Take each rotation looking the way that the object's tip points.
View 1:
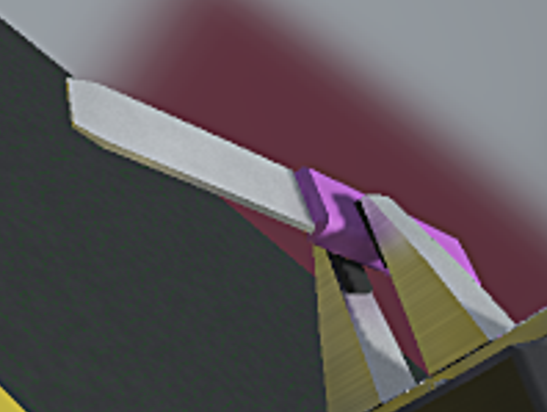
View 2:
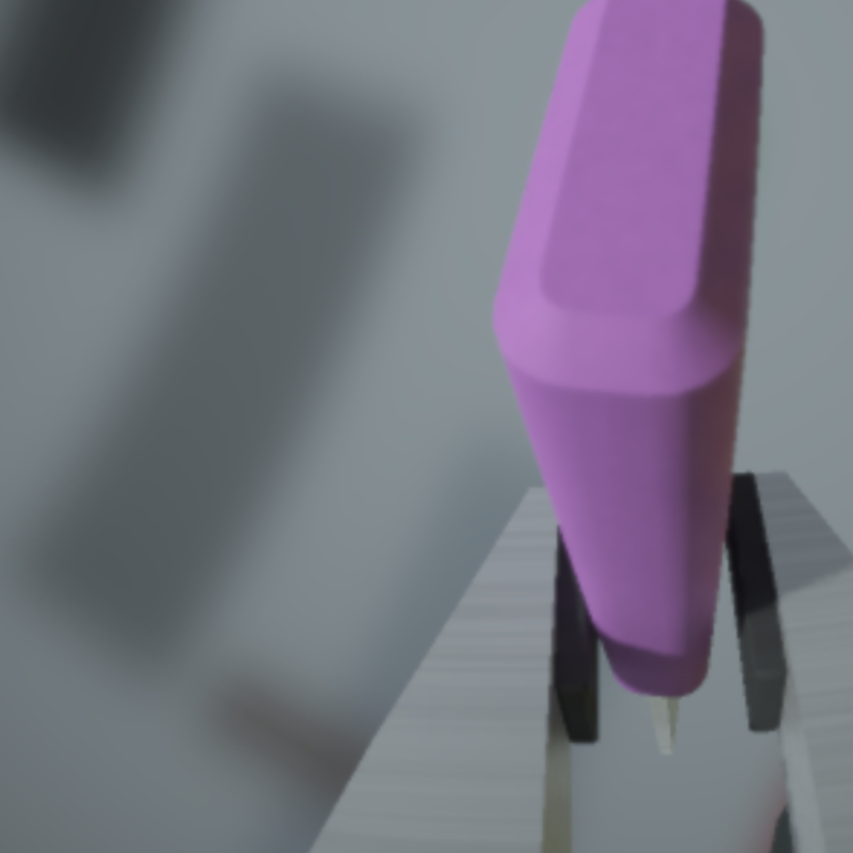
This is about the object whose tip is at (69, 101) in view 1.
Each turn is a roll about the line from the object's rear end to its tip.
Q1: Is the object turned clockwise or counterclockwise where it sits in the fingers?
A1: clockwise
